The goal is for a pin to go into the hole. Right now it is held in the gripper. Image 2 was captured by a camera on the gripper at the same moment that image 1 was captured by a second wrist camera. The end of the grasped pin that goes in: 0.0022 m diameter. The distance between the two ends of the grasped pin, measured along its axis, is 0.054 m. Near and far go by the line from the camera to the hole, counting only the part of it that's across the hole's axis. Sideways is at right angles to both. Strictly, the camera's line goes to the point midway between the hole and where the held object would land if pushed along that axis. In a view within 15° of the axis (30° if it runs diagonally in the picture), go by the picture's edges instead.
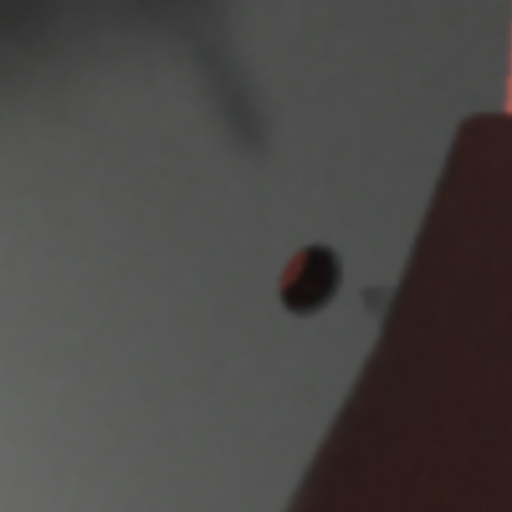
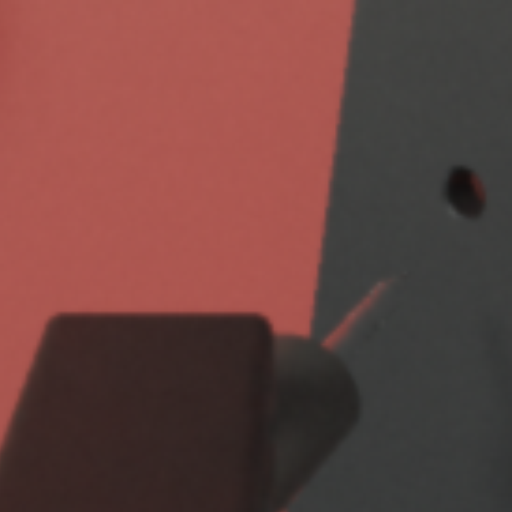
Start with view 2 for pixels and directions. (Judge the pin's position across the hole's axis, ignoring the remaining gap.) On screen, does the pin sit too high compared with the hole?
No
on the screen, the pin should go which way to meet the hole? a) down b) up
b
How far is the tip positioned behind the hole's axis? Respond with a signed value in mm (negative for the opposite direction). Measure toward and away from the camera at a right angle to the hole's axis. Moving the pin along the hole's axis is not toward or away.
-0.1
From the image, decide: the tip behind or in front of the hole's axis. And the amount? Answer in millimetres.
0.1 mm in front
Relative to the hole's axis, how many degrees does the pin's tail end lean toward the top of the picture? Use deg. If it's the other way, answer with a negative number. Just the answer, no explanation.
-16
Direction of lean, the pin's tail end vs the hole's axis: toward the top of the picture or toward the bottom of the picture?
Down
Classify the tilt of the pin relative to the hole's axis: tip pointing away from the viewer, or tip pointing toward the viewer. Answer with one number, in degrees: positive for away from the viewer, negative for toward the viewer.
+7
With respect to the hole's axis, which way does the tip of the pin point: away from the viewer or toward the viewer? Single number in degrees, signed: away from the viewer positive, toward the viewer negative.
+7
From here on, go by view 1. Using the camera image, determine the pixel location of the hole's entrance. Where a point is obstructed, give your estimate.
(311, 280)
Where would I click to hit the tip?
(363, 290)
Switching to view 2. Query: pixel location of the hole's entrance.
(463, 194)
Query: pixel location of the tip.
(409, 272)
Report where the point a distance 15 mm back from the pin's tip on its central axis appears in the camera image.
(312, 379)
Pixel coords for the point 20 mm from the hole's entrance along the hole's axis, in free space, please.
(284, 265)
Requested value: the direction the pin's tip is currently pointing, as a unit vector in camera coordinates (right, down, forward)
[0.48, -0.45, 0.75]
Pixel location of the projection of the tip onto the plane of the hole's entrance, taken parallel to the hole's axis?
(483, 241)
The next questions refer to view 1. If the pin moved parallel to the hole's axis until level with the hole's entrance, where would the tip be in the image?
(276, 239)
